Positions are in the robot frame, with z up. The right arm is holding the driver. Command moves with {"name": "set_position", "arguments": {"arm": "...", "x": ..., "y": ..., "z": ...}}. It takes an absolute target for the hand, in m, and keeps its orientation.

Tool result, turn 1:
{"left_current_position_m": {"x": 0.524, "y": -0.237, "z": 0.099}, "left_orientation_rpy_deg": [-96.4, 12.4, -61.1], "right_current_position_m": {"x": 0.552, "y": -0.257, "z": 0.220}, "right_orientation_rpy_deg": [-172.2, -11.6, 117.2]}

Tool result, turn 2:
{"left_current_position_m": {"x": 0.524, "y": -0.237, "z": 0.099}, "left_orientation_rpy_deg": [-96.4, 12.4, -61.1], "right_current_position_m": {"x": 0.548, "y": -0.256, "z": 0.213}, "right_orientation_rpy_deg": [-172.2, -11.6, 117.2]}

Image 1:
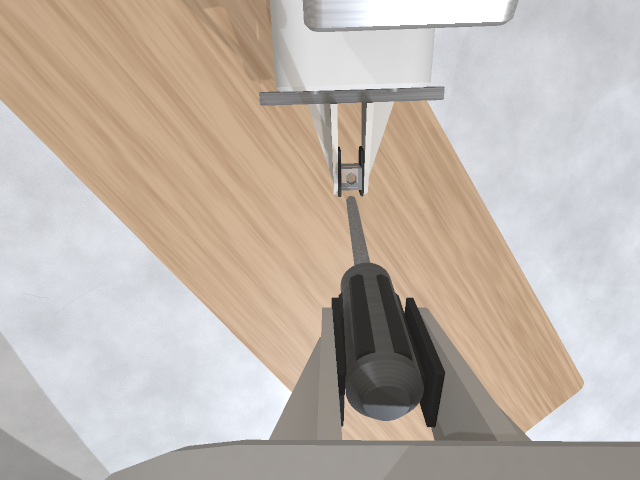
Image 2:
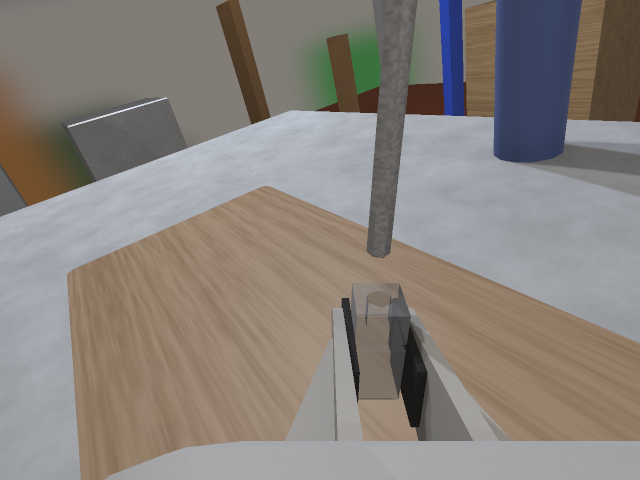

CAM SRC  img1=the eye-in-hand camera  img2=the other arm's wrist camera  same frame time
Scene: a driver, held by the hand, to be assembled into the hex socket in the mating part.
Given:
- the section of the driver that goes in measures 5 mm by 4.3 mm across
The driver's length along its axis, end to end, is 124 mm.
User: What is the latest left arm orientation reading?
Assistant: [-96.4, 12.4, -61.1]
